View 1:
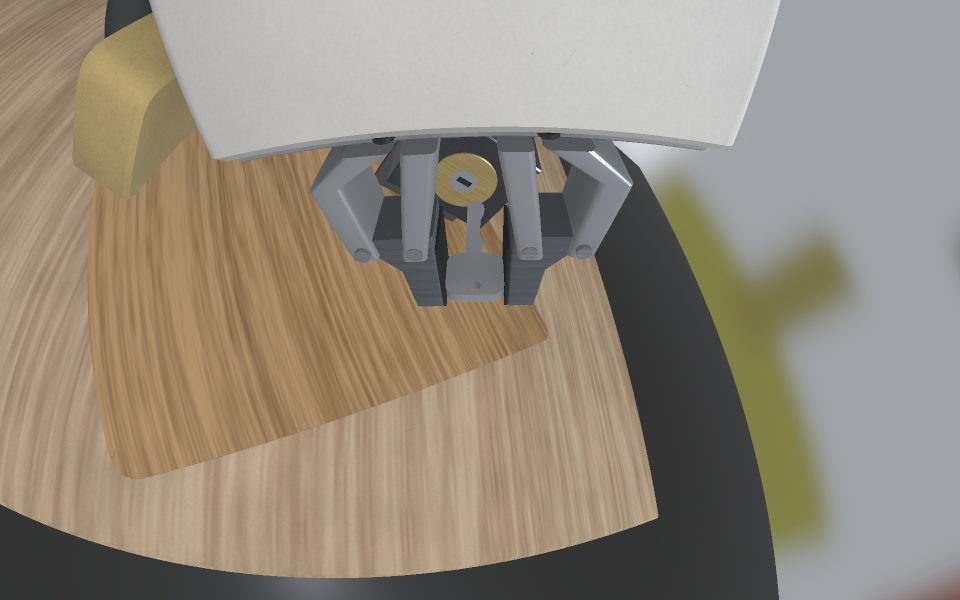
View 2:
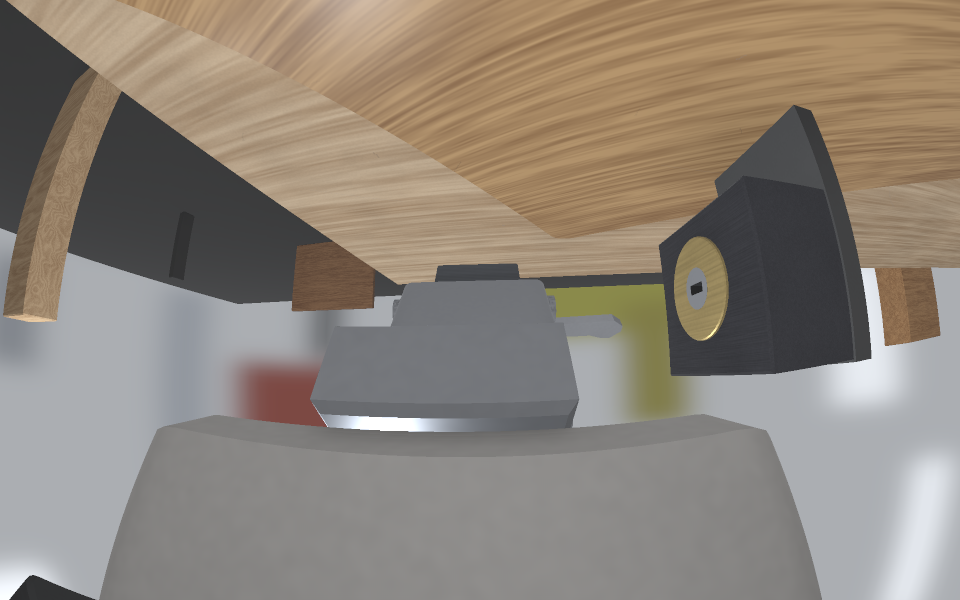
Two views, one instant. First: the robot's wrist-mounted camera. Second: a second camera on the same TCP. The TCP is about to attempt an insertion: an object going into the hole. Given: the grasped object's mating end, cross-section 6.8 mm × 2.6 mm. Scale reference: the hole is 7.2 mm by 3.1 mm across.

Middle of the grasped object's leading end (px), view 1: [476, 203]
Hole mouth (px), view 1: [464, 181]
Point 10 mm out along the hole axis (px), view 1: [463, 194]
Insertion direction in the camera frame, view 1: [0.00, -0.81, 0.59]
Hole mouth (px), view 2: [696, 288]
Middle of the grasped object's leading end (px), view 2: [620, 325]
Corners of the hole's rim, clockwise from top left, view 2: [690, 286], [701, 280], [702, 291], [691, 295]
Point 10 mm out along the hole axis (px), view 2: [668, 289]
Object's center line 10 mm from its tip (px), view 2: [586, 327]
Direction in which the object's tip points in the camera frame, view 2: [1.00, -0.05, 0.01]
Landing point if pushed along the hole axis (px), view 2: [700, 321]
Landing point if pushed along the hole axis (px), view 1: [476, 167]
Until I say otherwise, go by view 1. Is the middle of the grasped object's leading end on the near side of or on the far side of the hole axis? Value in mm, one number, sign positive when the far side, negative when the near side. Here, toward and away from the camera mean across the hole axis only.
-8.5
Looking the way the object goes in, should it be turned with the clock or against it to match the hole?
With it
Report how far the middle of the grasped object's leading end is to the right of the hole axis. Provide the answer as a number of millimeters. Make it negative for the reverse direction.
5.5
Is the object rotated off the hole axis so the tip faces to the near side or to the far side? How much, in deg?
Far side, 2°
